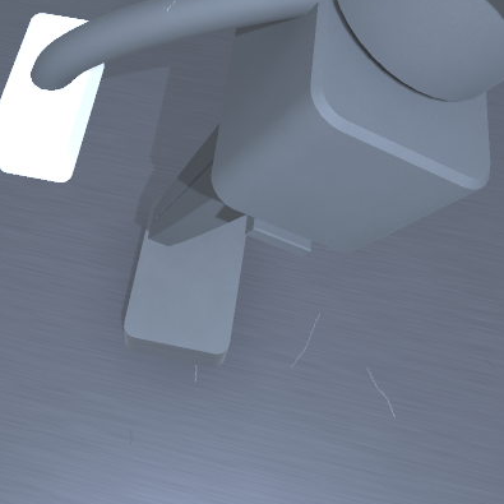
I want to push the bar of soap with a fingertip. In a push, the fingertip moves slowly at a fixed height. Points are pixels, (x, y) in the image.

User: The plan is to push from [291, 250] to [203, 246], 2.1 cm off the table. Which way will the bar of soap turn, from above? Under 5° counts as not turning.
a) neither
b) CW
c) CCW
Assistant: c
